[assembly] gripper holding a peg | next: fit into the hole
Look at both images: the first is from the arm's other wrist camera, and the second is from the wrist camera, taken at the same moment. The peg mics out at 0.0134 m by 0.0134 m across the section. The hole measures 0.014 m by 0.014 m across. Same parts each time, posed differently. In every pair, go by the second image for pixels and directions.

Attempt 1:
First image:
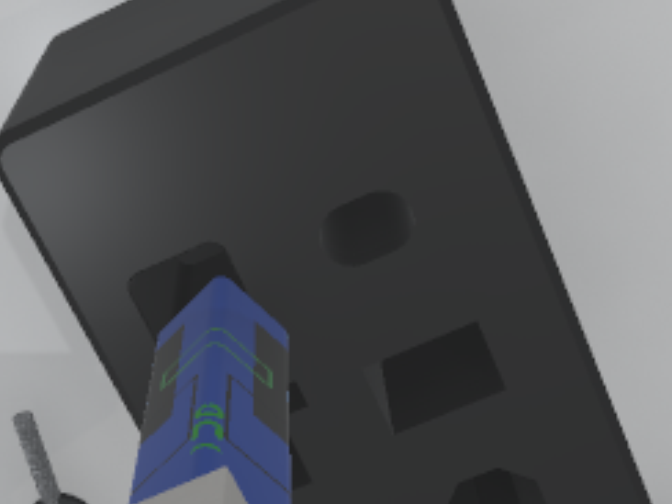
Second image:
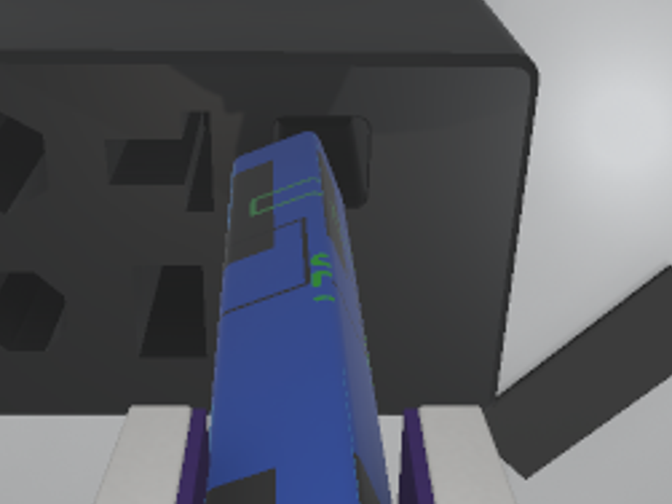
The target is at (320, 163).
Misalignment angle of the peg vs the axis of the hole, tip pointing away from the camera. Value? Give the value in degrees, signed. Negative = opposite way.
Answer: 0
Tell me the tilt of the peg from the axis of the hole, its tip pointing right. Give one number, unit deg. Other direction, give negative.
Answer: -1
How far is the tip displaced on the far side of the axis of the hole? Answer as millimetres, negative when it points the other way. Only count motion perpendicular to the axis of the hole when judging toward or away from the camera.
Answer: 1.9
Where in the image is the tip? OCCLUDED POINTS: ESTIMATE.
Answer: (288, 183)

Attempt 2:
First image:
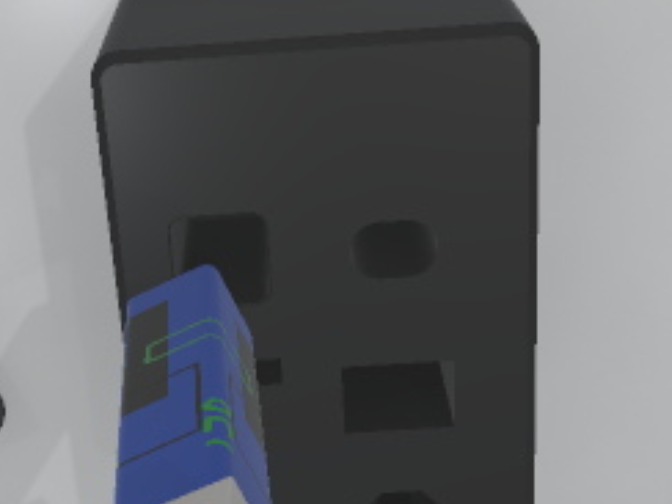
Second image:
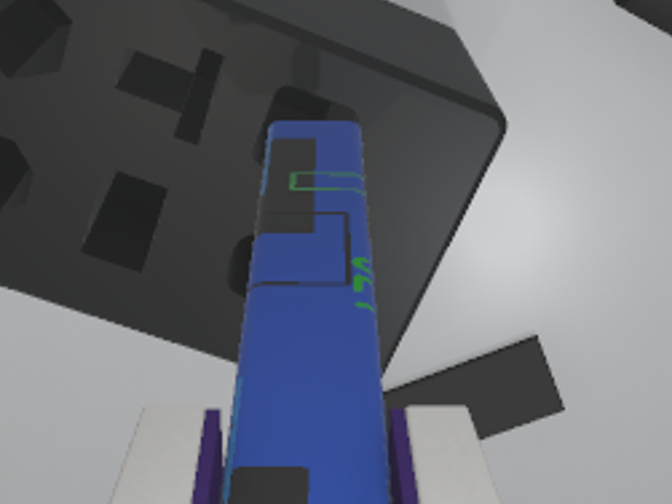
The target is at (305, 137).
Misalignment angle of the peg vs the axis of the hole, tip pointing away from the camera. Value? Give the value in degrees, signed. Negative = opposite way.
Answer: -3
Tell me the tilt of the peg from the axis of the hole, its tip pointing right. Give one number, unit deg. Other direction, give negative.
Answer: 1
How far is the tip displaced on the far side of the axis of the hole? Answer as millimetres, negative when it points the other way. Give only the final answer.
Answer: -3.3
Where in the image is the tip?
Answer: (314, 163)

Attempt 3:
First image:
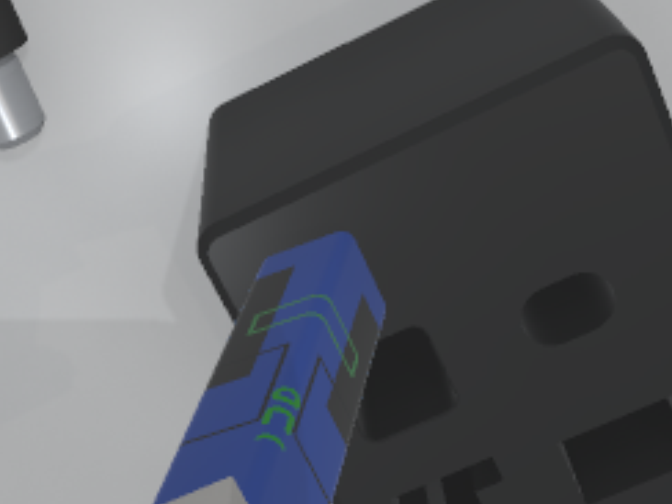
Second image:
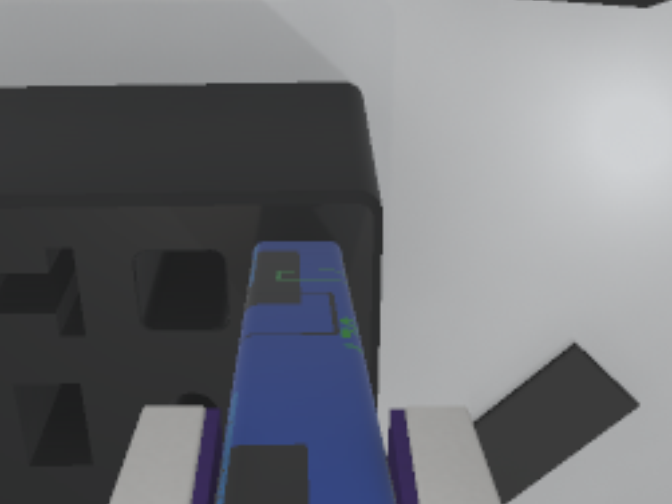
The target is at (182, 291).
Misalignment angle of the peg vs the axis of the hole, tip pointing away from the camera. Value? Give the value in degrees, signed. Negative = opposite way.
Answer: 12
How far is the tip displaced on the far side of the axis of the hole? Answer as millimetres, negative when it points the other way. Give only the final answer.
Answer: -5.0
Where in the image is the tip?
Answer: (297, 282)
